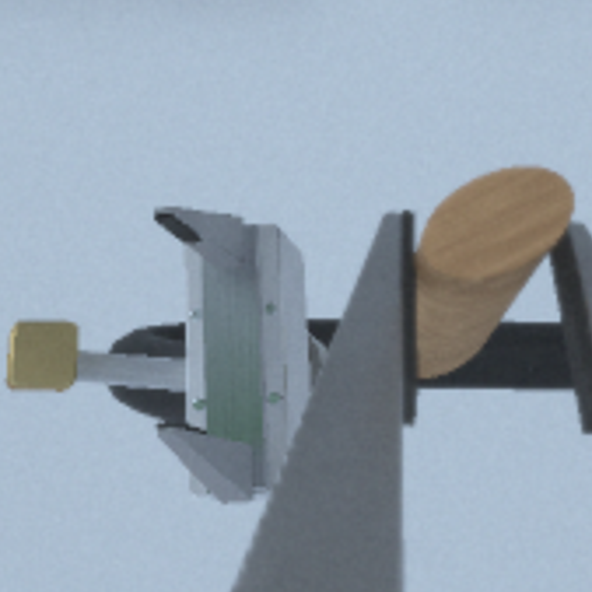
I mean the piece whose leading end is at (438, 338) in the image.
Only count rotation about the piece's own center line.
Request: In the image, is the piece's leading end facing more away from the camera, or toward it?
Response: away
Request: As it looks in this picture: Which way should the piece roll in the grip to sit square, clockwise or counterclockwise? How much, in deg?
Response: clockwise, 29.4°
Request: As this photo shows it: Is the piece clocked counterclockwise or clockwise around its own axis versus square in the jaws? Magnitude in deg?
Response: counterclockwise, 29.4°
